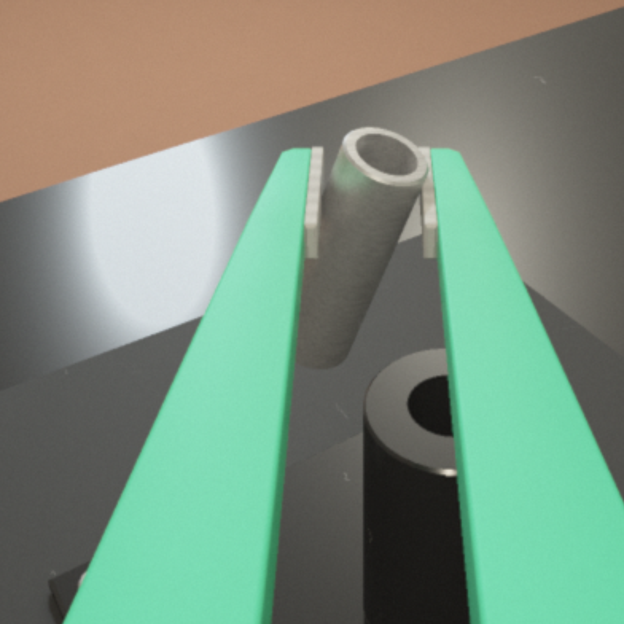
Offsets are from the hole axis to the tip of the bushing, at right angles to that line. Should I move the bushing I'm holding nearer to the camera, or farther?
I should move it nearer.
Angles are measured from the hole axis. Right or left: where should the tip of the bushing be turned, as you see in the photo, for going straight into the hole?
right
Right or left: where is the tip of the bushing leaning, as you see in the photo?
left
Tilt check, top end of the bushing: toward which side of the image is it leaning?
Right
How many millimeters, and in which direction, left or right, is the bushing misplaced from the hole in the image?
18.5 mm, left
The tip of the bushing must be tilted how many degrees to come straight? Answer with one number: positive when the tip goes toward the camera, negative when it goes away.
+7°
